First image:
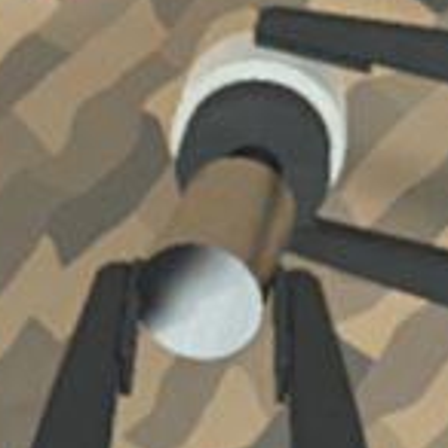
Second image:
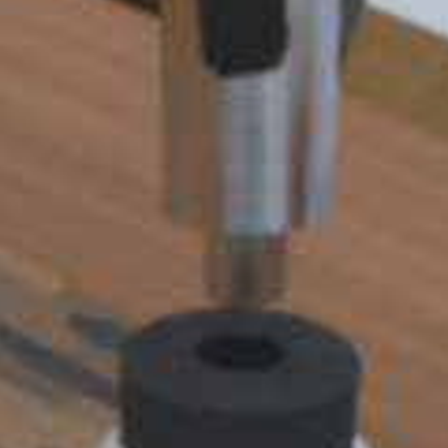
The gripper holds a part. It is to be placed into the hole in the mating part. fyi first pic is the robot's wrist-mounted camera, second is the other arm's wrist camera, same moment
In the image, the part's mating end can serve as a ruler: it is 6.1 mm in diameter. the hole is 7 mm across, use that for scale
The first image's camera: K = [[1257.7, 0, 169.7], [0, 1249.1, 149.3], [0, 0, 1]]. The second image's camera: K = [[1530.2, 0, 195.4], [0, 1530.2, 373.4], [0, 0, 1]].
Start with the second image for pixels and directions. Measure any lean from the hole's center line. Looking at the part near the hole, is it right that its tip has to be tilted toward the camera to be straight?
No
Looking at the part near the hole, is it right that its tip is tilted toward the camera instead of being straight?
Yes
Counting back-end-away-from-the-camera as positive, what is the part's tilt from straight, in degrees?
6 degrees
